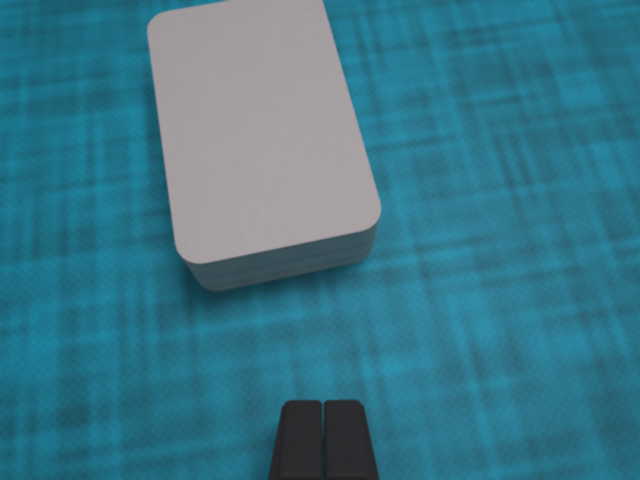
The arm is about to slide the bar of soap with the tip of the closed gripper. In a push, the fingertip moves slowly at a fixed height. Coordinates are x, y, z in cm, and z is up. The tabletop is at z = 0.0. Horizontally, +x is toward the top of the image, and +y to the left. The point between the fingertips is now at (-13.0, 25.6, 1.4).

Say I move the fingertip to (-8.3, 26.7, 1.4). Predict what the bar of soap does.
It slides along with almost no turn.
